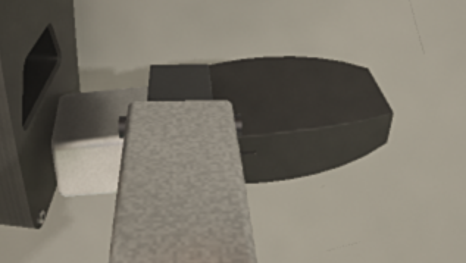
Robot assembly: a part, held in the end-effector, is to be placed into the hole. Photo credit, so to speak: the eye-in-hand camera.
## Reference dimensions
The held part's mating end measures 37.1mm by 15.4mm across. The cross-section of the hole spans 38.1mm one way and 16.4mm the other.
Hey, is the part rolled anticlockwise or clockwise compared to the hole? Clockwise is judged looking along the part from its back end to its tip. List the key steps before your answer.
Across its tip, its midline runs from [55, 118] to [66, 153]
Matched to the hole, that would run from [56, 116] to [66, 155]
So it's rolled about 5° anticlockwise
Final answer: anticlockwise

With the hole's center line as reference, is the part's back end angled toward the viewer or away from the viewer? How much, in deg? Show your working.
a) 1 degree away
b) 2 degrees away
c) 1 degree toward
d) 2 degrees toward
If it were straight, the part would be seen about 75° from end-on
It's seen about 77° from end-on
Its back end leans 77 - 75 = 2° away from the viewer, so its tip points toward the viewer
Final answer: b

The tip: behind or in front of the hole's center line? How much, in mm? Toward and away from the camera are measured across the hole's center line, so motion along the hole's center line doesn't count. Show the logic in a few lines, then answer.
Tip at [61, 136], hole at [41, 67]
Gap along the axis ≈ 4.7 mm
Pushed straight in, it lands at [46, 135]
Its miss has a component of 9.4 px away from the viewer
Scale that way ≈ 1.0 px/mm
Offset = 9.4 / 1.0 = 9.4 mm
Final answer: behind, 9.4 mm

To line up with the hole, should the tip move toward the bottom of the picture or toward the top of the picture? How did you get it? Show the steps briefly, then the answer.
Tip at [61, 136], hole at [41, 67]
Gap along the axis ≈ 4.7 mm
Pushed straight in, it lands at [46, 135]
Its miss has a component of 67.0 px toward the bottom of the picture
Scale that way ≈ 3.39 px/mm
Offset = 67.0 / 3.39 = 19.8 mm
Final answer: up

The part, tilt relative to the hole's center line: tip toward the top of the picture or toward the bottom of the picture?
down

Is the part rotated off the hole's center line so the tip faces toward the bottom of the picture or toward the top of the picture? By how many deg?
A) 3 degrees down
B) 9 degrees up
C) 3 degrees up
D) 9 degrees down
D
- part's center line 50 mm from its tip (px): [226, 120]
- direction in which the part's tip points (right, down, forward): [-0.99, 0.10, -0.03]
